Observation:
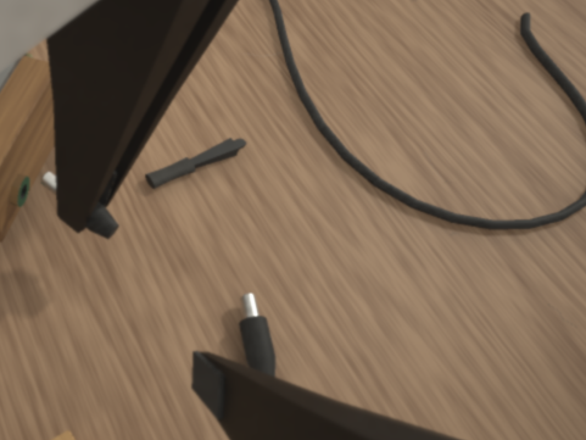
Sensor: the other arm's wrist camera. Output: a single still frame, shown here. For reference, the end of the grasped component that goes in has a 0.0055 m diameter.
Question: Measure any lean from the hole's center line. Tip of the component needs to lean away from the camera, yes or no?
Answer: No

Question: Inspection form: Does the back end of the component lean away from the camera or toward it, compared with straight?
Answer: The back end leans 4.0° toward the camera.

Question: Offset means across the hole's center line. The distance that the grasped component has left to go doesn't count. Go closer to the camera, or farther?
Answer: Farther.

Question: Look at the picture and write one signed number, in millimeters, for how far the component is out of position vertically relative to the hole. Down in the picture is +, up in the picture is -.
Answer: -7 mm

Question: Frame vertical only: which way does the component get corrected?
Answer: Toward the bottom

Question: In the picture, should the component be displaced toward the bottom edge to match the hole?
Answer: Yes

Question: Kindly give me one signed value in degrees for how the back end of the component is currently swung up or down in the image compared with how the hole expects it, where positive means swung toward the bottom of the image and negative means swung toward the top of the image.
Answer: +20.7°

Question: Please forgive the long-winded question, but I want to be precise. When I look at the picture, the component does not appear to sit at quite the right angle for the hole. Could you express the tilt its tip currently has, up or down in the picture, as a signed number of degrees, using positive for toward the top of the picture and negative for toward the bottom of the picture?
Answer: +20.7°

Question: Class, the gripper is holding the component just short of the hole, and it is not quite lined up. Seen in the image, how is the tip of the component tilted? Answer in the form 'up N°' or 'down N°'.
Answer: up 20.7°
